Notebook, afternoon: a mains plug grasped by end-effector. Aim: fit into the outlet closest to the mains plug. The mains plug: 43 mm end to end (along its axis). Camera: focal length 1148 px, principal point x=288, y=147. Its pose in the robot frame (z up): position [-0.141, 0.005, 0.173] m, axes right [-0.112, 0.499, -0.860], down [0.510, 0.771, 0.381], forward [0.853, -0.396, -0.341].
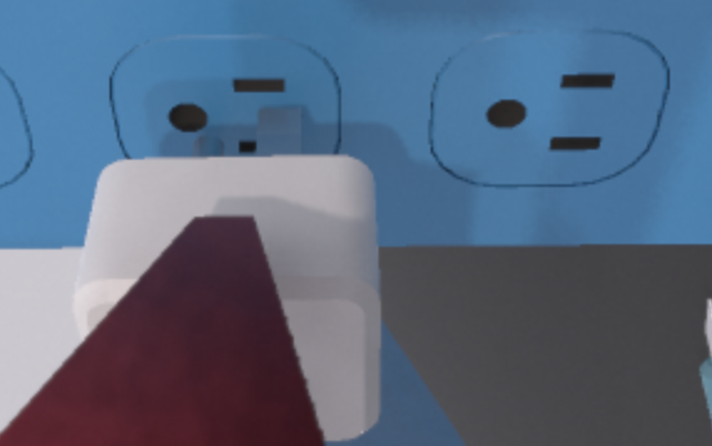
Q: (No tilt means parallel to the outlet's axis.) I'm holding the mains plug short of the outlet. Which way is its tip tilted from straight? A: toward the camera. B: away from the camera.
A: B
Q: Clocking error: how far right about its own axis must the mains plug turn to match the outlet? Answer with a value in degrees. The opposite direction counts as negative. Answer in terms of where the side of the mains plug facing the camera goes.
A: 1
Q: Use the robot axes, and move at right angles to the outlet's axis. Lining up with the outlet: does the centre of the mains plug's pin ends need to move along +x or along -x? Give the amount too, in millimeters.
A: 3 mm -x
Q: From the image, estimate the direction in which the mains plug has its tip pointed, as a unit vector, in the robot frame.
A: [0.30, -0.80, -0.52]
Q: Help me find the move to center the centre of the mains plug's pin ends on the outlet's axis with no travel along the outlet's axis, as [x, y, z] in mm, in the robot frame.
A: [-2.7, -2.5, 2.6]
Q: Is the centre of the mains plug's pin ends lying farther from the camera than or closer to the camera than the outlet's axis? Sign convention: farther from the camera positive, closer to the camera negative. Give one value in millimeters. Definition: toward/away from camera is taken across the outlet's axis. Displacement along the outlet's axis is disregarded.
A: 3
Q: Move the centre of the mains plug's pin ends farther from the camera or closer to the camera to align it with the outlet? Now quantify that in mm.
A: 3 mm closer
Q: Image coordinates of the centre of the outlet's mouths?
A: x=227, y=117
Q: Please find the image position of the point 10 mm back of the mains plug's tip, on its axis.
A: x=245, y=189
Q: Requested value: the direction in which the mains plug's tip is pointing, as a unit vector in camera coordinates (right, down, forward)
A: [0.02, -0.66, 0.75]
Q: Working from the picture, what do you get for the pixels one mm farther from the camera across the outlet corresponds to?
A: 4.8
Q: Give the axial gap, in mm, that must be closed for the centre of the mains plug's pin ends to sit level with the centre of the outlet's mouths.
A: 2 mm
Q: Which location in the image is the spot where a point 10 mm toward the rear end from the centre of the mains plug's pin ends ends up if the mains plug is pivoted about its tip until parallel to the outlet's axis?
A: x=245, y=192
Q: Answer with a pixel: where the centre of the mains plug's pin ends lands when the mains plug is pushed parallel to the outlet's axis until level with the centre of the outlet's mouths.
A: x=248, y=132
